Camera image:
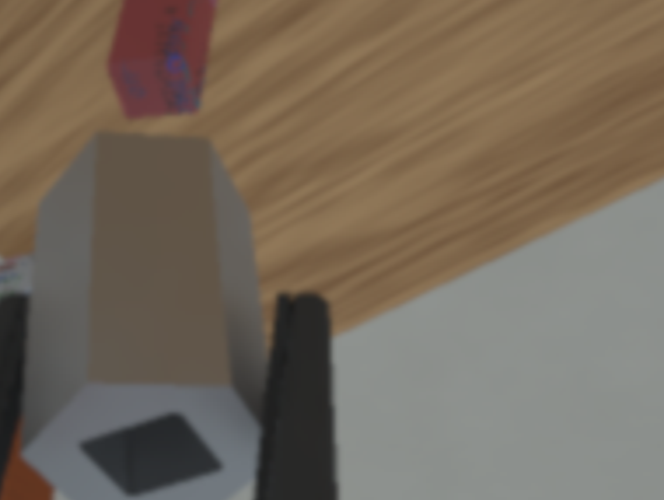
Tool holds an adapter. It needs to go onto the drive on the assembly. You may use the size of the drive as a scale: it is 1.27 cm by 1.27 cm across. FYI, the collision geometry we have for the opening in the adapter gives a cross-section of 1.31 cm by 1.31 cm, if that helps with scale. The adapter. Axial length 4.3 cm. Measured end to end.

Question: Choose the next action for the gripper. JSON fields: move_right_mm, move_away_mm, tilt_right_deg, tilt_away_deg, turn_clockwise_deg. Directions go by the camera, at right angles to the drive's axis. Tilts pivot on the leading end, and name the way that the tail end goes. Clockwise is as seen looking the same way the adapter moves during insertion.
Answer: {"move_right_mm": -2.0, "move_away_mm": 1.0, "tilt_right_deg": -7, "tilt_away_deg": 11, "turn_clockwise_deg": 11}
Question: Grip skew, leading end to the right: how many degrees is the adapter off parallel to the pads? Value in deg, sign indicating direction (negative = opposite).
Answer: -12
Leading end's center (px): (145, 206)
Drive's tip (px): (152, 94)
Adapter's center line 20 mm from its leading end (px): (146, 310)
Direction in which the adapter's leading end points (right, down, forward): [-0.19, -0.73, 0.66]
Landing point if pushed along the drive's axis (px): (165, 92)
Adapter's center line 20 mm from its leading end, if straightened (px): (126, 325)
